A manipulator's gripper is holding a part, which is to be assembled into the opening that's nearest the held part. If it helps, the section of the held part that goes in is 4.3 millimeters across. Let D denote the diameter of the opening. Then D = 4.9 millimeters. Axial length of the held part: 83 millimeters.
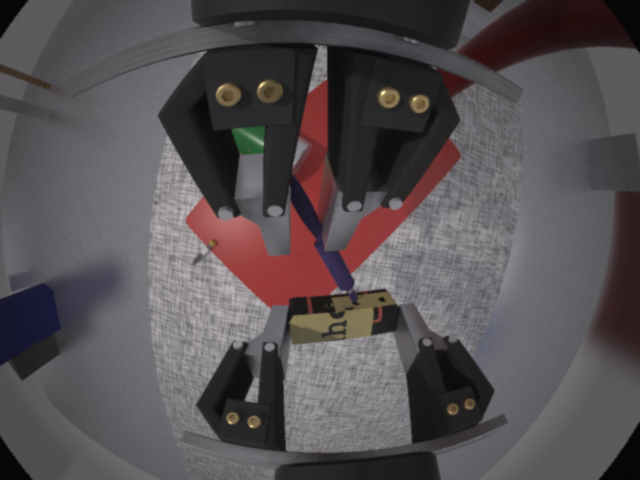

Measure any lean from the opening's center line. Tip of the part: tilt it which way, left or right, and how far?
23° to the left
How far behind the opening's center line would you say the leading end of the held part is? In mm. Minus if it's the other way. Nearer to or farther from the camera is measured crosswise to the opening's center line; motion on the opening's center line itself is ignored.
+1.3
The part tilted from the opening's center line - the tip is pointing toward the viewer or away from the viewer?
away
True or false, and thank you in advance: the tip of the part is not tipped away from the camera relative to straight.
False
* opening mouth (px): (356, 302)
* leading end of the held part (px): (355, 300)
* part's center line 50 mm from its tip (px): (316, 229)
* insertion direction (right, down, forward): [0.02, 0.95, 0.32]
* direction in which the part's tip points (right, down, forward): [0.44, 0.78, 0.44]
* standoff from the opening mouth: 0.6 mm
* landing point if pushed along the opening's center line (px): (355, 301)
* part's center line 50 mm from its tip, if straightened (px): (359, 212)
